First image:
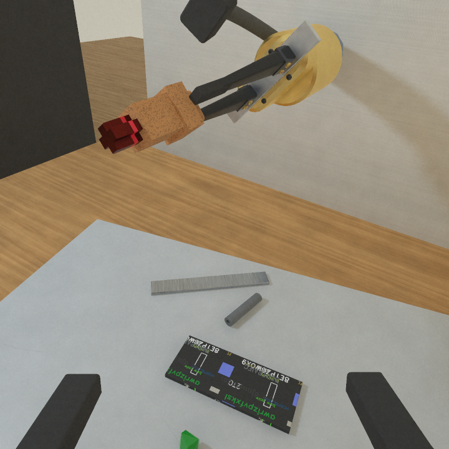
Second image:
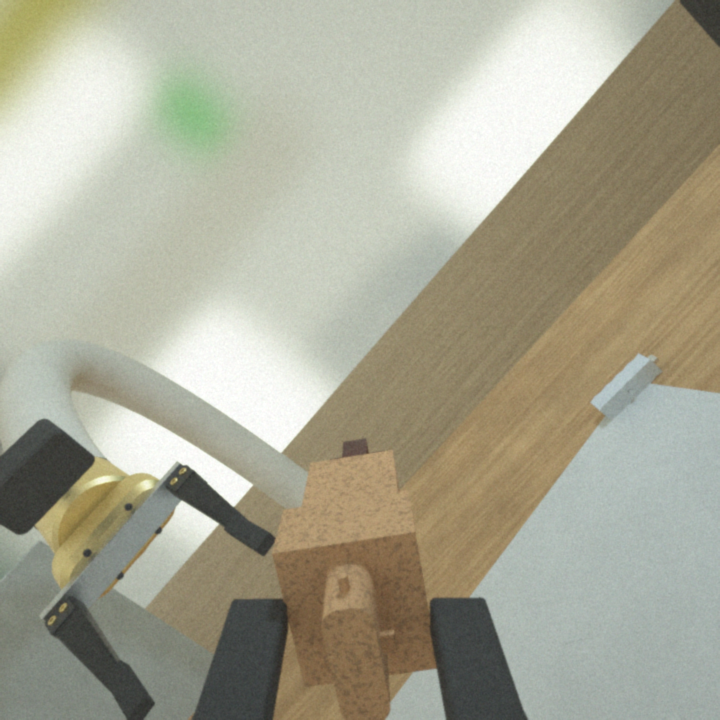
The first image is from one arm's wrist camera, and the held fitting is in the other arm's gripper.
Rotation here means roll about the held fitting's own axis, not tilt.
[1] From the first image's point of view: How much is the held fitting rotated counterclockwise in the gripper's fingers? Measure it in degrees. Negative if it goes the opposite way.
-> -10
